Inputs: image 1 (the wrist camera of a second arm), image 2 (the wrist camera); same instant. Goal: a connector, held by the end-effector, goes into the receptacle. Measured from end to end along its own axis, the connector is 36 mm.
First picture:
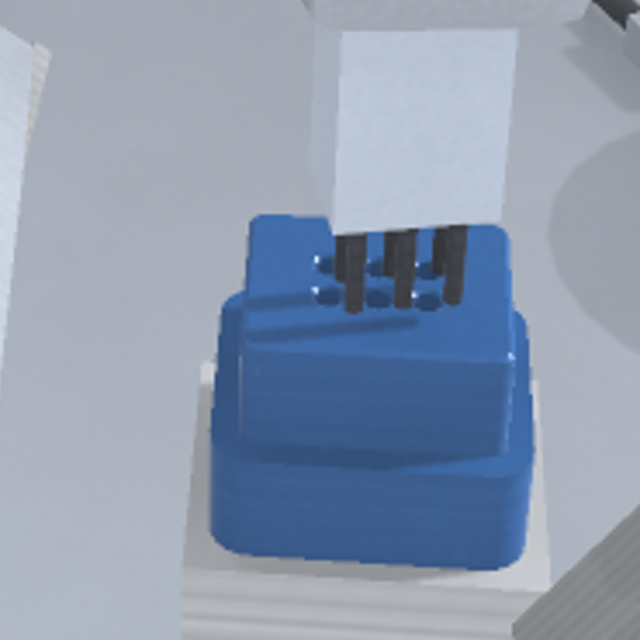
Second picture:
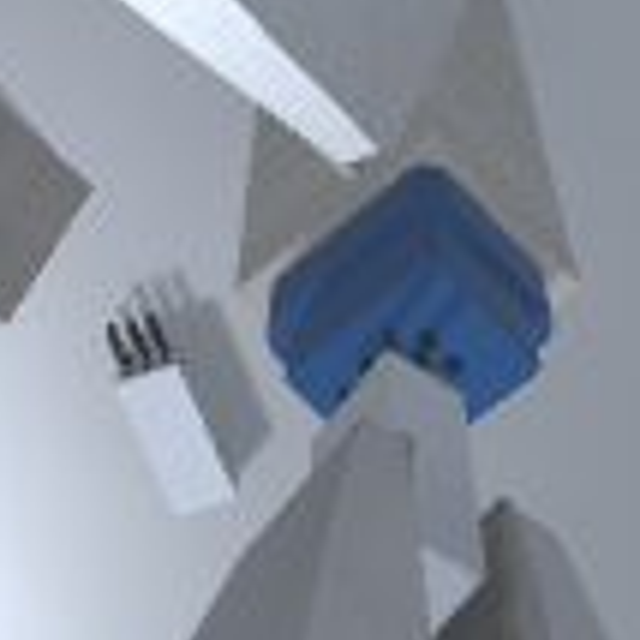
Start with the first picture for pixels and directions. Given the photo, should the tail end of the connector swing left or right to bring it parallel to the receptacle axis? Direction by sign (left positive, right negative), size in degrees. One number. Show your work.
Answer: Tip at (397, 288)
20 mm back along its center line: (412, 49)
If it were straight, that would be at (412, 51)
The difference has a component of 0.0 px right
At about 15.32 px/mm, that's 0.0 / 15.32 = 0.0 mm
Its tail end leans asin(0.0 / 20) = 0° that way
Answer: 0
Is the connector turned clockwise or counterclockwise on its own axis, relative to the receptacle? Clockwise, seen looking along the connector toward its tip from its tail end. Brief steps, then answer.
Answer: Across its tip, its midline runs from (341, 292) to (453, 283)
Matched to the receptacle, that would run from (340, 285) to (454, 291)
So it's rolled about 13° counterclockwise
Answer: counterclockwise
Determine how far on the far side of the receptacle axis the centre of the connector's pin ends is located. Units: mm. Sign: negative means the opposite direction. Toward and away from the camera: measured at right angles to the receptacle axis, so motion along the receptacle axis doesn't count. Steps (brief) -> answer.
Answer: The first picture: tip at (397, 288), receptacle at (378, 282)
The second picture: tip at (383, 373), receptacle at (412, 375)
Let g be the gap along the axis, d the offset away from the first picture's camera, and s the offset to the right in the first picture
s ≈ 1.4 mm
In the first picture it looks -0.3 mm out along the axis: 0.78 g + 0.62 d = -0.3
In the second picture it looks -2.6 mm across the axis (right is positive): 0.58 d - 0.81 s = -2.6
Solving: g = 1.6 mm, d = -2.5 mm
Answer: -2.5
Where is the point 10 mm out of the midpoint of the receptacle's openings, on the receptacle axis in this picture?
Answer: (384, 169)
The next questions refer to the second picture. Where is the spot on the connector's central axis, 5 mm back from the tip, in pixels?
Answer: (384, 400)
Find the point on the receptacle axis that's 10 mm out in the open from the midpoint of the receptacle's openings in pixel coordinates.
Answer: (415, 429)
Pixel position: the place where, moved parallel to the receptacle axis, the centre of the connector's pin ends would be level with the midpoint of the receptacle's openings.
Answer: (383, 365)
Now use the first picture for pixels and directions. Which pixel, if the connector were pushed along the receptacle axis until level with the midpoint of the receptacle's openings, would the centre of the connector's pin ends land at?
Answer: (396, 305)
